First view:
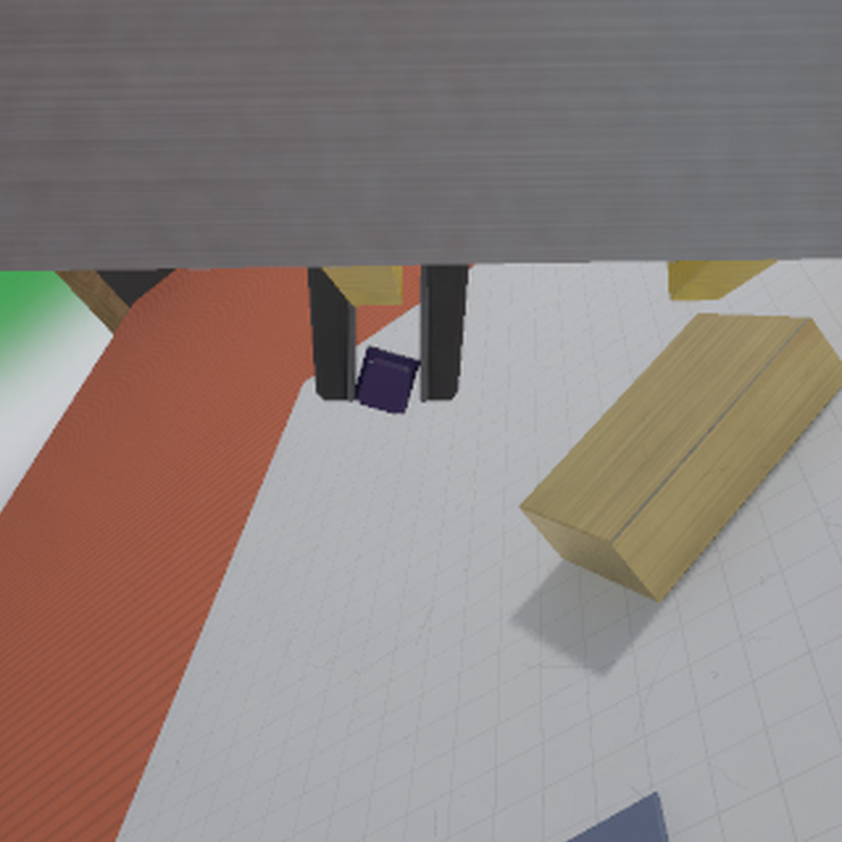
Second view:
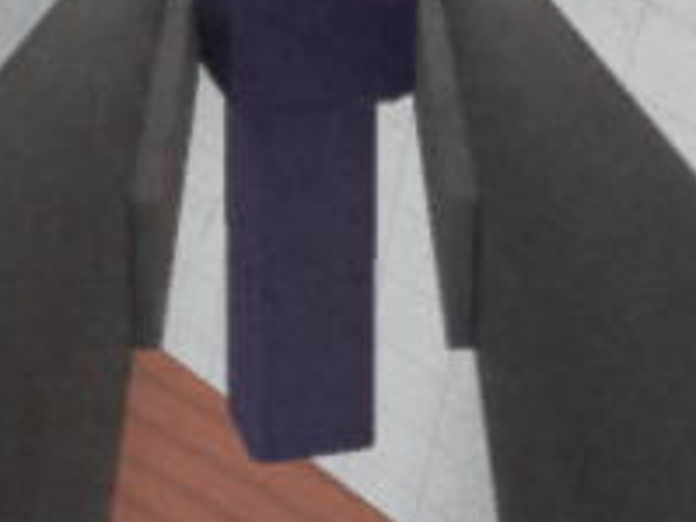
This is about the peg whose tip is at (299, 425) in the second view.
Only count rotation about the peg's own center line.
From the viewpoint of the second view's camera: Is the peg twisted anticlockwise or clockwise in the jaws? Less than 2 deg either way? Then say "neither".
Anticlockwise
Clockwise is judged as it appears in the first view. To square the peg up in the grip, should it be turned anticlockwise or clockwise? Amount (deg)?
Anticlockwise, 16 deg
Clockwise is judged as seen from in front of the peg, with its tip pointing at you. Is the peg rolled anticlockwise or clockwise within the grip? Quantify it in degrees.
Clockwise, 16 deg
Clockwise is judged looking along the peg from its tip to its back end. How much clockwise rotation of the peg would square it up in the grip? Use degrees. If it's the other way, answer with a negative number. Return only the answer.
-16
